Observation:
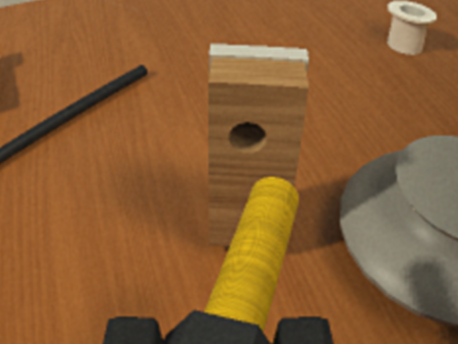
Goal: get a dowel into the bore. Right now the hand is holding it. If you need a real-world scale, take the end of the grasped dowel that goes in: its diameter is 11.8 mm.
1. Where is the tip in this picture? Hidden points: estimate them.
(276, 192)
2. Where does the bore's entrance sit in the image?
(247, 137)
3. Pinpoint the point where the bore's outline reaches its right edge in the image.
(266, 137)
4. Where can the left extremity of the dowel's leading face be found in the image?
(259, 190)
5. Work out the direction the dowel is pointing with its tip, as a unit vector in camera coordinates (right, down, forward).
[0.28, -0.61, 0.75]
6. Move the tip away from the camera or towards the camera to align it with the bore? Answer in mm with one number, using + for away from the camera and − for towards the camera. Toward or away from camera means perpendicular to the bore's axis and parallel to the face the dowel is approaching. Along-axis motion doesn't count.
15.1
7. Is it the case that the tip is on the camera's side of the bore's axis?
yes
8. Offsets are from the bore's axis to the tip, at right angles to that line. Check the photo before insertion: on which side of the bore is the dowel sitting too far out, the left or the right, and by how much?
The right, 8.1 mm
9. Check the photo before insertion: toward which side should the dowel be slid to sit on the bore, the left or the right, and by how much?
The left, 8.1 mm
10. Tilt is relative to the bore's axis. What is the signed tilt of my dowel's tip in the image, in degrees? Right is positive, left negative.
12°
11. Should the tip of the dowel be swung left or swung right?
It should be swung left.
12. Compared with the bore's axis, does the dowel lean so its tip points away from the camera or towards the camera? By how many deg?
away, 6 degrees
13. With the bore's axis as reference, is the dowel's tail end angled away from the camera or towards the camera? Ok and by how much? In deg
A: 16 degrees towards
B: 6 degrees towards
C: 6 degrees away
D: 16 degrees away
B
